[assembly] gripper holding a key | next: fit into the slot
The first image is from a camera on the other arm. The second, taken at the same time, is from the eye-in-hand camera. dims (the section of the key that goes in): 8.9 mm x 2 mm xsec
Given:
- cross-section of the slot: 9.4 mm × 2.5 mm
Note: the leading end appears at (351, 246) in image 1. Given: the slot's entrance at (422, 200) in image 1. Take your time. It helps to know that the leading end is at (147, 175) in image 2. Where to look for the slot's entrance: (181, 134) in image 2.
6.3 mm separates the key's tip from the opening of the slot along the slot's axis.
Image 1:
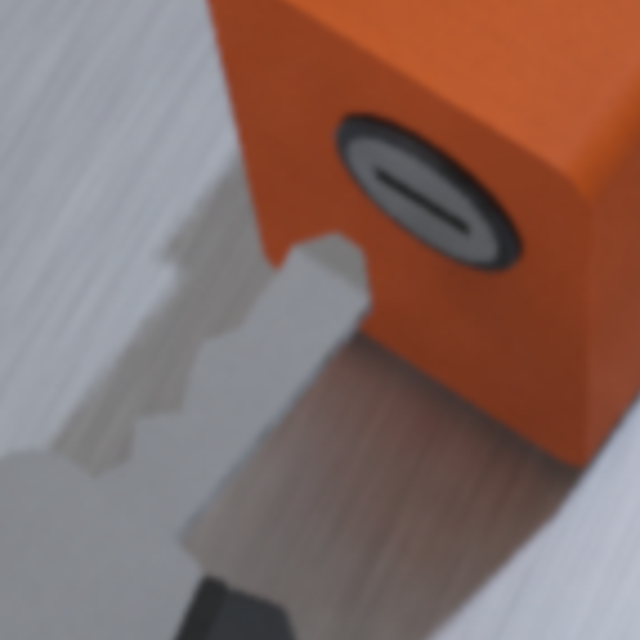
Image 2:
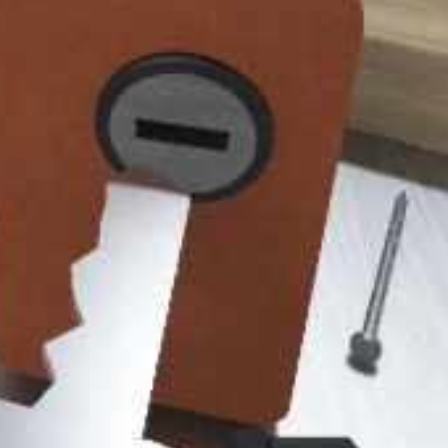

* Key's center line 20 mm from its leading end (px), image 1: (190, 437)
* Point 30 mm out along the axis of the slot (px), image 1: (194, 492)
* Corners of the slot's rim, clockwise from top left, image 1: (374, 164), (468, 223), (469, 237), (376, 178)
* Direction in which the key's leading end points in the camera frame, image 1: [0.60, -0.72, 0.33]
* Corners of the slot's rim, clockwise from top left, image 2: (136, 117), (229, 132), (226, 151), (134, 137)
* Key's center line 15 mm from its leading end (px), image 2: (114, 298)
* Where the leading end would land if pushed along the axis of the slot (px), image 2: (155, 136)
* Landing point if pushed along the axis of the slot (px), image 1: (397, 188)
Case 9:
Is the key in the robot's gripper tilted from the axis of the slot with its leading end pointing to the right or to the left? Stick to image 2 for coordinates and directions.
Right
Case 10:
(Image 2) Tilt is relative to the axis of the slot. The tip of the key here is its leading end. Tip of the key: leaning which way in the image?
Right
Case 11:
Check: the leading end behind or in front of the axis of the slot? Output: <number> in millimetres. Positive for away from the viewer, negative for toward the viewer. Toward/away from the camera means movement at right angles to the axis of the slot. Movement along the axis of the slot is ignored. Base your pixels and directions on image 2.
1
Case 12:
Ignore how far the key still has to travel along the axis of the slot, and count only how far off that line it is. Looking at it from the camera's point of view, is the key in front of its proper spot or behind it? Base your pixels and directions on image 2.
behind
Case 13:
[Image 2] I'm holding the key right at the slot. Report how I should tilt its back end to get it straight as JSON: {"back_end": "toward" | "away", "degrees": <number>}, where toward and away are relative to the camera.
{"back_end": "toward", "degrees": 3}
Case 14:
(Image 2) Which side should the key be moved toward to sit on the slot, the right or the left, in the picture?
right
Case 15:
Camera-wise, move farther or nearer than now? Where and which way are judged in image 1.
Nearer
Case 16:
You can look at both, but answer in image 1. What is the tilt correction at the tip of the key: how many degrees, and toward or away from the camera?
4° away from the camera
